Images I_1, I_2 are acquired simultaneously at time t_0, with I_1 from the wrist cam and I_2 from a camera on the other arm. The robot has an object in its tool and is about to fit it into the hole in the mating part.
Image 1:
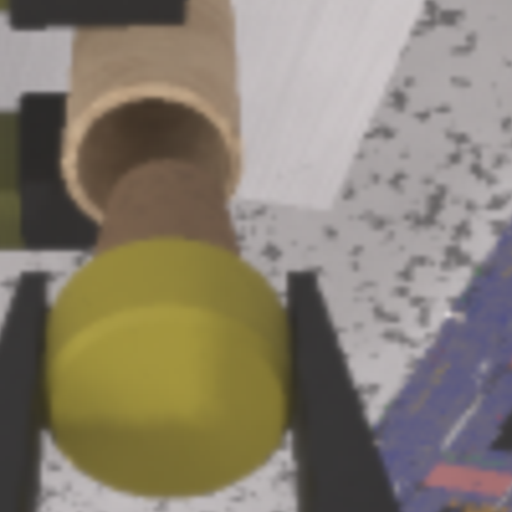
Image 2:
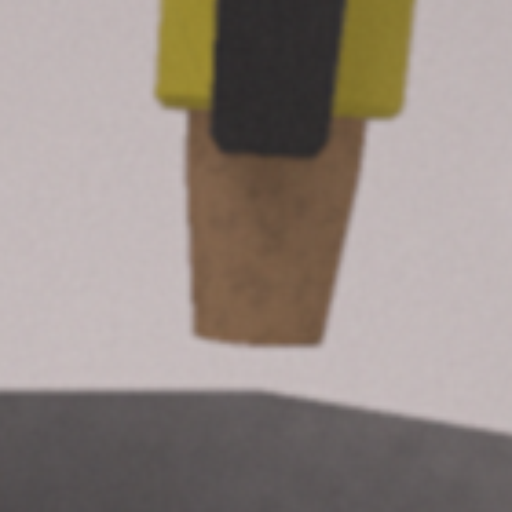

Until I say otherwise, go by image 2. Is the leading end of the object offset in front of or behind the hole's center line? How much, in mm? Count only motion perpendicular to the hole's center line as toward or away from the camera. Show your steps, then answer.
Image 2: tip at (257, 338), hole at (251, 434)
Image 1: tip at (167, 211), hole at (153, 165)
Let g be the gap along the axis, d the offset away from image 2's camera, and s the offset to the right in image 2
s ≈ -0.2 mm
In image 2 it looks 9.7 mm out along the axis: 0.98 g + 0.2 d = 9.7
In image 1 it looks 1.7 mm across the axis (right is positive): 1.0 d + 0.02 s = 1.7
Solving: g = 9.6 mm, d = 1.7 mm
=> behind, 1.7 mm
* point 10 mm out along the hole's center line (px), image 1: (152, 214)
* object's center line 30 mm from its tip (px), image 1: (167, 385)
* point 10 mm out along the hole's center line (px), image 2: (259, 336)
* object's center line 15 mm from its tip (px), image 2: (270, 184)
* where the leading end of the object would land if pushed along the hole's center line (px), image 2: (249, 431)
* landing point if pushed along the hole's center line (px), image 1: (167, 163)
